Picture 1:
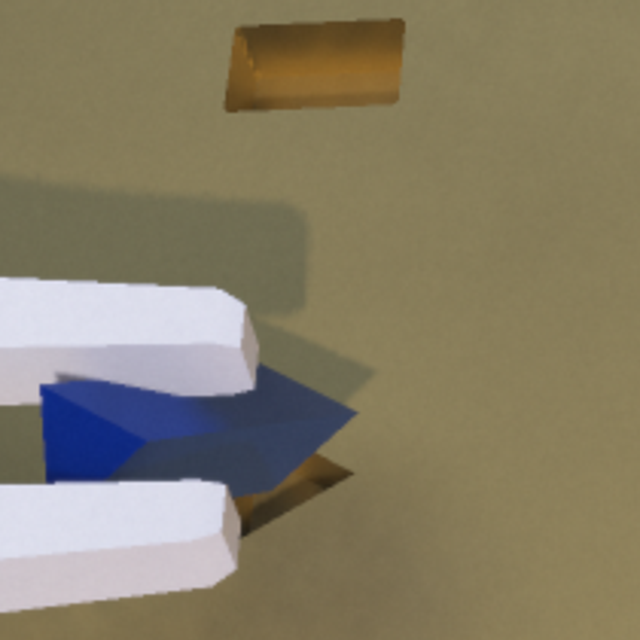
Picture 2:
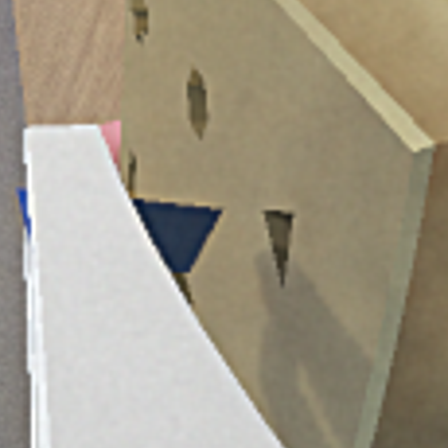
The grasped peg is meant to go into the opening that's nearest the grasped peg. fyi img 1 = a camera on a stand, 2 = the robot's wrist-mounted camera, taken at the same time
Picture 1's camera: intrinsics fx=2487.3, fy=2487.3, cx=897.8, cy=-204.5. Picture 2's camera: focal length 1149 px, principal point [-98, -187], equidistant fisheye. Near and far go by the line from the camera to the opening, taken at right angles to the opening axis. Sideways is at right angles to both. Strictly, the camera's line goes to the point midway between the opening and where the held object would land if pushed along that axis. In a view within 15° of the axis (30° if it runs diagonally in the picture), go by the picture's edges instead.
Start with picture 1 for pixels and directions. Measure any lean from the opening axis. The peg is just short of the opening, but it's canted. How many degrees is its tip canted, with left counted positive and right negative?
-31°

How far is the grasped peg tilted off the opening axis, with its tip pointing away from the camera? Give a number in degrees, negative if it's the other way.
12
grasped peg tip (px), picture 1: [296, 422]
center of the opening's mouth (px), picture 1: [268, 477]
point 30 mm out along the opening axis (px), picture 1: [182, 322]
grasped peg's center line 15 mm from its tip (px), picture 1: [183, 437]
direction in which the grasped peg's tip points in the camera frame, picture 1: [0.35, 0.15, 0.92]
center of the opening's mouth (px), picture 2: [279, 237]
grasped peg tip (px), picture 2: [193, 230]
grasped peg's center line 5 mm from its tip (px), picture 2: [168, 227]
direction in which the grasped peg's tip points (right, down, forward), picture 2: [0.83, 0.30, 0.47]
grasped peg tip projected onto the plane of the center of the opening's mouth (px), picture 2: [268, 220]
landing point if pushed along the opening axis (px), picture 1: [322, 473]

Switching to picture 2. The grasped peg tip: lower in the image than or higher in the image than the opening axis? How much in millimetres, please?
2.5 mm higher

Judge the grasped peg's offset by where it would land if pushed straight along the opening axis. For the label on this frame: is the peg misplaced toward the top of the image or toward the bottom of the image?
Top
